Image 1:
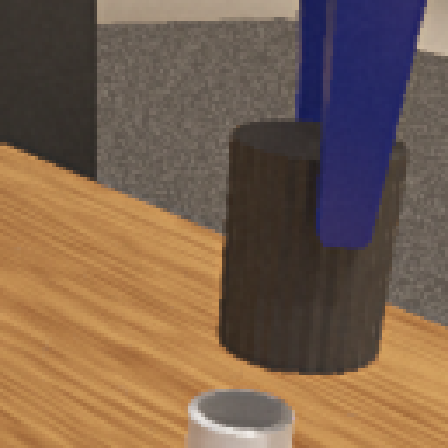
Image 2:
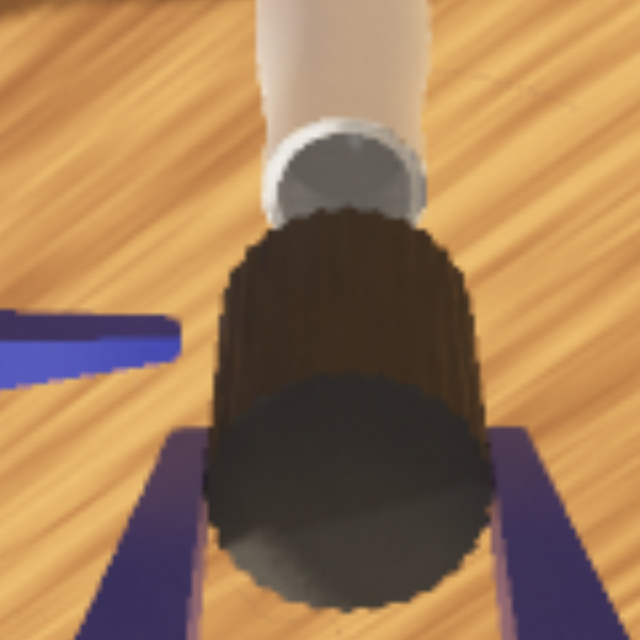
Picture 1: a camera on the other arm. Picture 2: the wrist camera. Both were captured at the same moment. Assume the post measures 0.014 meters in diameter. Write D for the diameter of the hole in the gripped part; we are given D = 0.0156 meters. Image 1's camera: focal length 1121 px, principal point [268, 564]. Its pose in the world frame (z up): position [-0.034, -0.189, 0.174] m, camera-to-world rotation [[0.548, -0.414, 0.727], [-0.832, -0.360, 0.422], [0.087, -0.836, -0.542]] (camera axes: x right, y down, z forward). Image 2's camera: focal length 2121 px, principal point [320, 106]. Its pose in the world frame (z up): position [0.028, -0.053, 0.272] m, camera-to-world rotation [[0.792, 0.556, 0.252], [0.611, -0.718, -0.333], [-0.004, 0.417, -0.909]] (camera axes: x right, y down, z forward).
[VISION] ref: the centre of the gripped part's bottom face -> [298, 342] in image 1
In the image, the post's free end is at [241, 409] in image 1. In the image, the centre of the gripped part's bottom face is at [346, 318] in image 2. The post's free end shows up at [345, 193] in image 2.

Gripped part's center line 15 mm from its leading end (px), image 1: [311, 224]
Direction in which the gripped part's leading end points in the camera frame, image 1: [-0.09, 0.84, 0.54]
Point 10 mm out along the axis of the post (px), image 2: [345, 250]
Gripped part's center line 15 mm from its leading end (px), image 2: [347, 419]
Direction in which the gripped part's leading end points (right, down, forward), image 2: [0.00, -0.42, 0.91]
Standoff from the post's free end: 10 mm
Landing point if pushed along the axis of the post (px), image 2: [345, 261]
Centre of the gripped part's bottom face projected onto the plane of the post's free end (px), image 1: [290, 411]
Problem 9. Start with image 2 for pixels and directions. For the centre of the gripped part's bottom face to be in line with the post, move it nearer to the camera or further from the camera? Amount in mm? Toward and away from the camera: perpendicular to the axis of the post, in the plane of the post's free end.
7 mm nearer
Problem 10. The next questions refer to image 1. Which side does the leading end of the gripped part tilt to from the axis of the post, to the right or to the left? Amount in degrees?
0°
